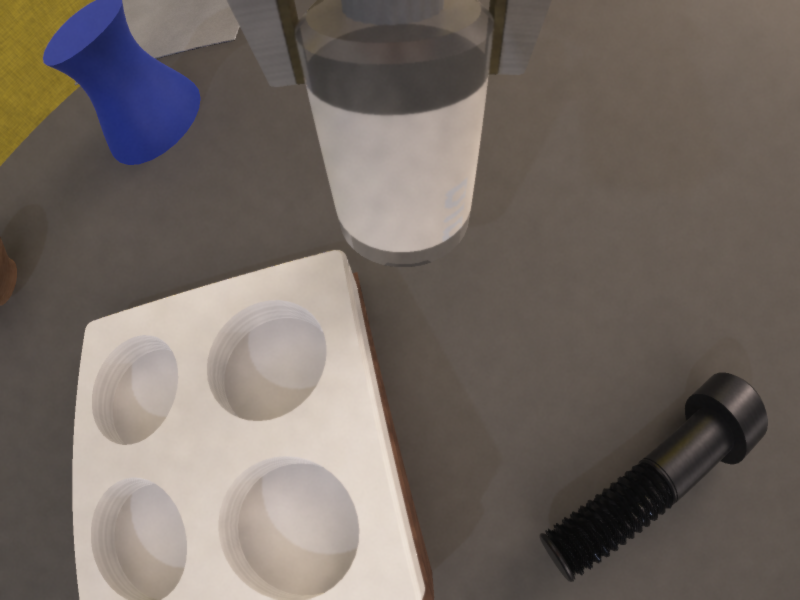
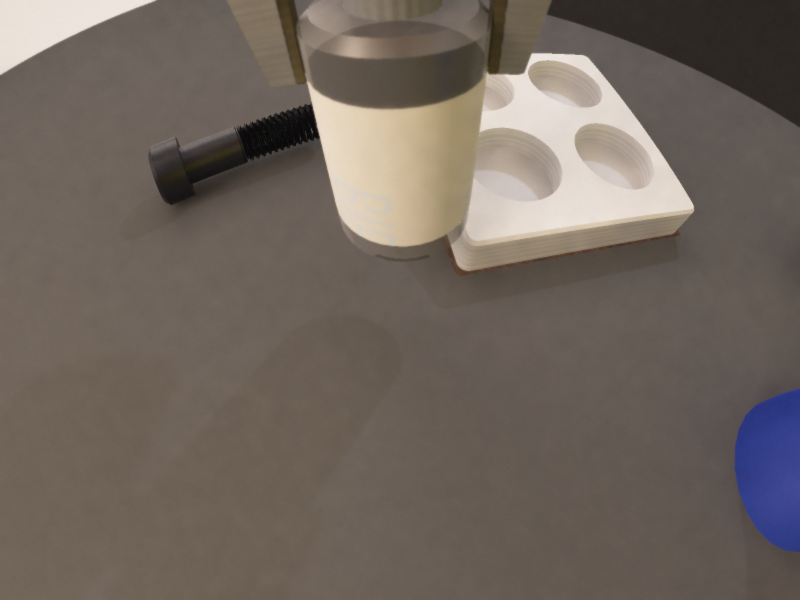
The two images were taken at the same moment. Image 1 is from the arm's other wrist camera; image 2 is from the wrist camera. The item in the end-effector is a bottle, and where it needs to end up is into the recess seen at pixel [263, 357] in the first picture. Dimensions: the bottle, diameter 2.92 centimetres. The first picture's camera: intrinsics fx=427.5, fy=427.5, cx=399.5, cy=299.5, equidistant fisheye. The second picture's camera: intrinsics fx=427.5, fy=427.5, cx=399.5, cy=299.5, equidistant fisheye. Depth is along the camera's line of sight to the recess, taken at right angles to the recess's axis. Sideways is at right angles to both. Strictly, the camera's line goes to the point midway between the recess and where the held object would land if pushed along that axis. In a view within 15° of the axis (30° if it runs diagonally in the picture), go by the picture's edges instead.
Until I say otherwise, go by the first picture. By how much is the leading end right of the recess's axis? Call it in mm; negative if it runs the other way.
42.5
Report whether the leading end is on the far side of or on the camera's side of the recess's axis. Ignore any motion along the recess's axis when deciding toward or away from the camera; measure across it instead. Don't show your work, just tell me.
far side
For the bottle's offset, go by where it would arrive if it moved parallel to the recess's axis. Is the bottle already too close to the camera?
No
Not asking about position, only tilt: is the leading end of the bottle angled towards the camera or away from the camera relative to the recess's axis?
away
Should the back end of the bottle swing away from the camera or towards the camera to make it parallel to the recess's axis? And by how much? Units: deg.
away, 4 degrees
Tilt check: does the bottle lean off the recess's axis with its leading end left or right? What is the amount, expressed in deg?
left, 2 degrees
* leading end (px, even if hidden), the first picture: [404, 217]
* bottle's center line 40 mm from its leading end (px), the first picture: [396, 65]
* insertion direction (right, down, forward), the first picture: [0.11, 0.50, 0.86]
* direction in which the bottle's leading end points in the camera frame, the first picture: [0.04, 0.46, 0.89]
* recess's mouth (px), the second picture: [514, 161]
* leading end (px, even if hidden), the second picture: [404, 213]
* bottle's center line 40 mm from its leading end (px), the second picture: [396, 60]
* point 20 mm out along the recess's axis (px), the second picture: [531, 111]
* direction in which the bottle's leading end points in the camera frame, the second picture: [0.04, 0.46, 0.89]
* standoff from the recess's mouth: 10.6 mm
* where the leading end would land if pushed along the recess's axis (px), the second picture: [402, 238]
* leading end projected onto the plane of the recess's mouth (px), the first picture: [408, 246]
